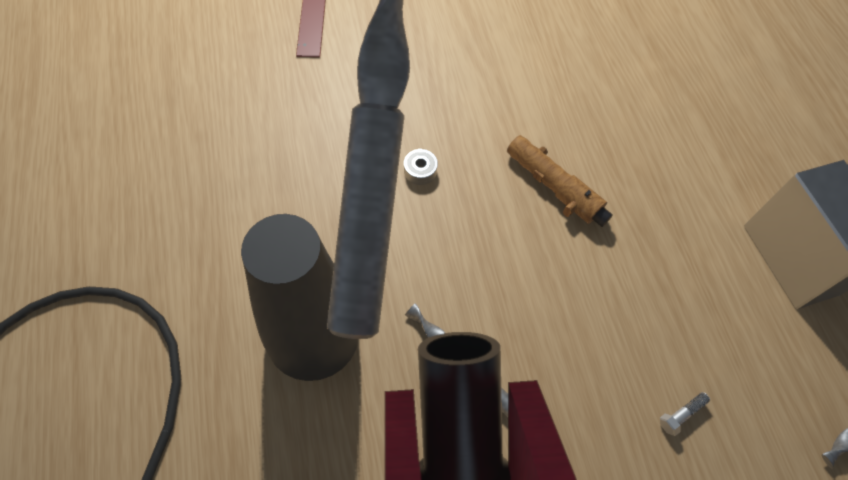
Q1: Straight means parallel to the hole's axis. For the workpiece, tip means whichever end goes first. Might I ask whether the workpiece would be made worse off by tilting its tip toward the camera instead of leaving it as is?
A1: Yes

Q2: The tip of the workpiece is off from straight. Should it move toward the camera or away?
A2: away

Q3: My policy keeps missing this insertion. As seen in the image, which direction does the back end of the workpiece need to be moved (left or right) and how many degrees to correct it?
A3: Left, 10 degrees

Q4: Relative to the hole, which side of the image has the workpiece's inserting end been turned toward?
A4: Left

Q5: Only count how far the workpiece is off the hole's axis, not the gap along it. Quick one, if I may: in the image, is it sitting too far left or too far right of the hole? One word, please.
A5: left

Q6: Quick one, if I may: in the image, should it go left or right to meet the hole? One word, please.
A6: right
